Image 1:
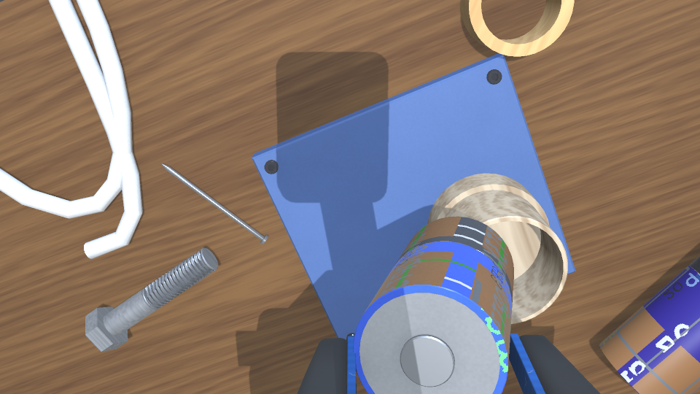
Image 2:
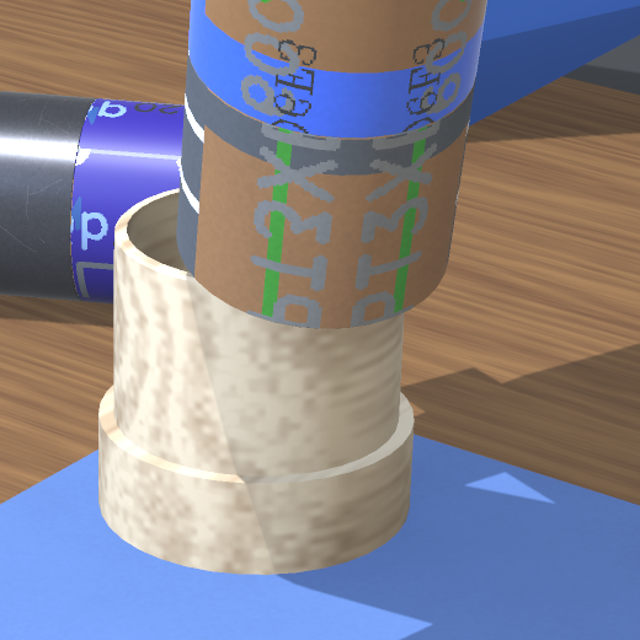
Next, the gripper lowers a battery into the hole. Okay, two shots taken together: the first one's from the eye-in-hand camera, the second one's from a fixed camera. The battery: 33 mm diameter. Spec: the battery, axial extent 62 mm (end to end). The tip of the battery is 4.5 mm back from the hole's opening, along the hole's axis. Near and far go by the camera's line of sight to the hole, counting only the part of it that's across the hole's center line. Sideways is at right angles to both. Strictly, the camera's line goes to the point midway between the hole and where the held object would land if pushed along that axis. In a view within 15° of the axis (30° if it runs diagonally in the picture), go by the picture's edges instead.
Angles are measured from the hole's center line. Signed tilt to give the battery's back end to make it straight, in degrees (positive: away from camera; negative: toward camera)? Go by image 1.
+12°
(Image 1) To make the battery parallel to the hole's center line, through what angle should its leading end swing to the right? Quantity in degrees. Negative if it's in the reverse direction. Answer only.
-11
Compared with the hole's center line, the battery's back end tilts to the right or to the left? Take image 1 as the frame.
left
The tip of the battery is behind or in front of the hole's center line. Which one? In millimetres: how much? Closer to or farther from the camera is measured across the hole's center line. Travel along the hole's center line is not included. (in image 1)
9.9 mm in front
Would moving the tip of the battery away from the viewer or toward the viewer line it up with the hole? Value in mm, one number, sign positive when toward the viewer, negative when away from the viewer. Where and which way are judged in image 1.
-9.9
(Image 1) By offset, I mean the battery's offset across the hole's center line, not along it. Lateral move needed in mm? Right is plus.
13.4 mm
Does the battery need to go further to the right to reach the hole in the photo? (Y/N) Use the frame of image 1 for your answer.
Y
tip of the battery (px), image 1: (457, 269)
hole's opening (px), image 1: (507, 272)
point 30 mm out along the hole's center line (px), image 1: (534, 321)
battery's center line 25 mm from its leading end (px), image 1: (447, 298)
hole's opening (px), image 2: (261, 230)
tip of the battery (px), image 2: (313, 243)
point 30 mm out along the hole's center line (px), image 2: (267, 2)
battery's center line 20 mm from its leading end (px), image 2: (327, 108)
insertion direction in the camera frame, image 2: [-0.06, 0.91, 0.41]
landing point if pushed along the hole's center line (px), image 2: (311, 278)
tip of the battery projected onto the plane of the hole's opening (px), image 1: (455, 262)
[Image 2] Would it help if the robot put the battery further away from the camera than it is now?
Yes
